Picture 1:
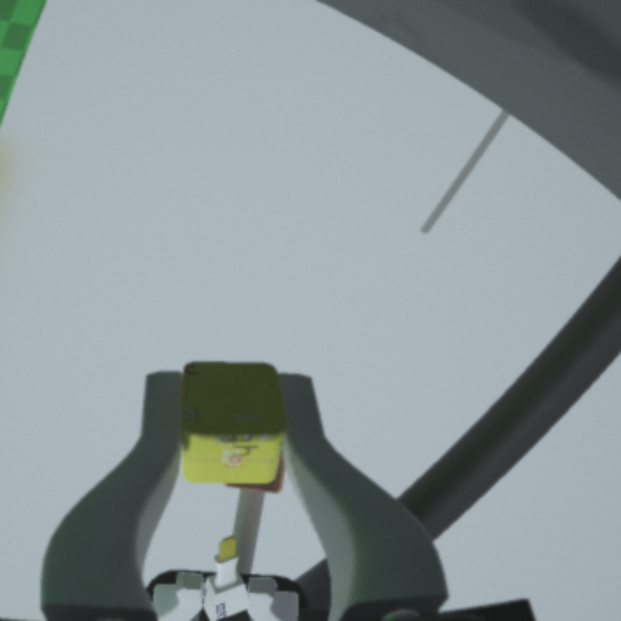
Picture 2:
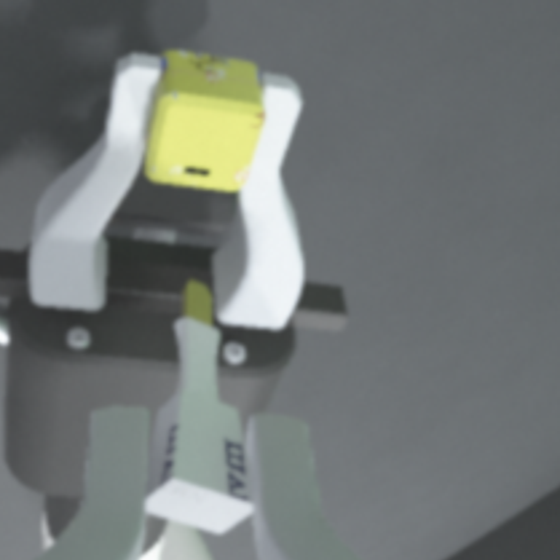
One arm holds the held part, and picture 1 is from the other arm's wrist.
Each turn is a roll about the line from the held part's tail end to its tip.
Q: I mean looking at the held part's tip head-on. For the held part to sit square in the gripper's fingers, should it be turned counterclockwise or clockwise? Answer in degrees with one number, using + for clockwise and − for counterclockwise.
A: 27

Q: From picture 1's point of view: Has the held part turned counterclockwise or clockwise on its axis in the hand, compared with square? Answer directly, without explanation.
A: Counterclockwise

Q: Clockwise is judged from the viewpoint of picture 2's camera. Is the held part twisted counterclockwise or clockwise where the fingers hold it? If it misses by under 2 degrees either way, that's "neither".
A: Clockwise
